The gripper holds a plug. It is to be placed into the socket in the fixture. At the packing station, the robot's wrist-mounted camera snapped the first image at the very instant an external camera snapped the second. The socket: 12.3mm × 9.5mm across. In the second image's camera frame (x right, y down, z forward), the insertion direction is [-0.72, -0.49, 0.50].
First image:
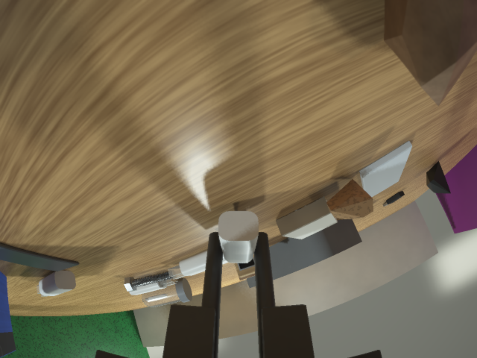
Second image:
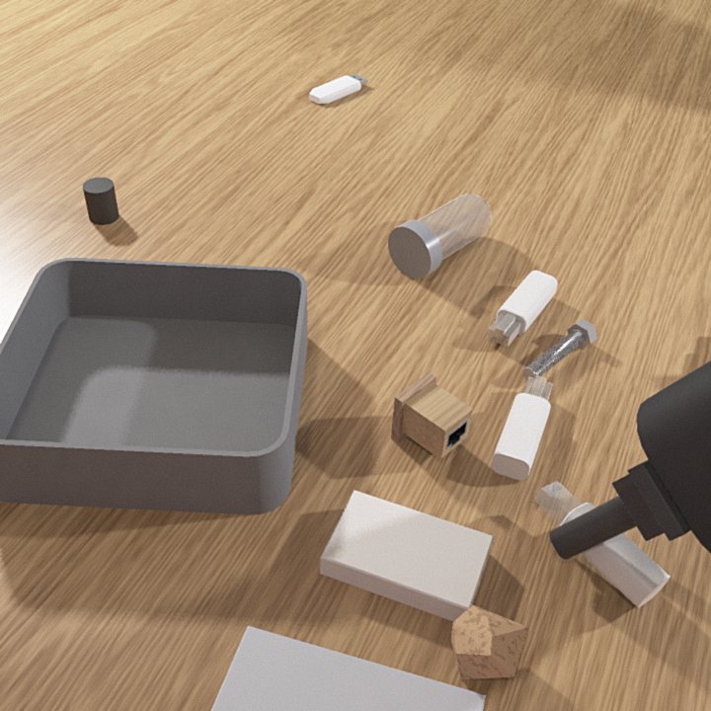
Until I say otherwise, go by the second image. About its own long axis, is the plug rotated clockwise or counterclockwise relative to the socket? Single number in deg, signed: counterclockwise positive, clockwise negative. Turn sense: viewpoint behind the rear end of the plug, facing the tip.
-18
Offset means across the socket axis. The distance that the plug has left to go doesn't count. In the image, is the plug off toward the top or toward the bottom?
Top
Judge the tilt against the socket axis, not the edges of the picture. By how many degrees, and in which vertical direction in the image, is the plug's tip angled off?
9° up
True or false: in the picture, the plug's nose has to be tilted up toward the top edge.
False
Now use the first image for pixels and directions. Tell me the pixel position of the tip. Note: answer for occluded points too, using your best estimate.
(238, 257)
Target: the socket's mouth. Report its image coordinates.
(246, 262)
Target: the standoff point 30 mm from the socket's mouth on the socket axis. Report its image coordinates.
(243, 259)
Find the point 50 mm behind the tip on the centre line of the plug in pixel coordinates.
(238, 230)
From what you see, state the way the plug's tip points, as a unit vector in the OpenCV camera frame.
[0.00, 0.54, 0.84]
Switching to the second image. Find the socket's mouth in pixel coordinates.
(457, 434)
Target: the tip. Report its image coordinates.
(545, 490)
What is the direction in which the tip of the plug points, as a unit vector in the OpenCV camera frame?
[-0.61, -0.60, 0.51]
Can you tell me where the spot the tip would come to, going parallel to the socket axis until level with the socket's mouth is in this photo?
(459, 431)
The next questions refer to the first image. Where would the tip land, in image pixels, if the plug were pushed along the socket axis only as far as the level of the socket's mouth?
(244, 263)
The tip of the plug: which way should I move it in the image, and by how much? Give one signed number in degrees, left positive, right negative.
-6°
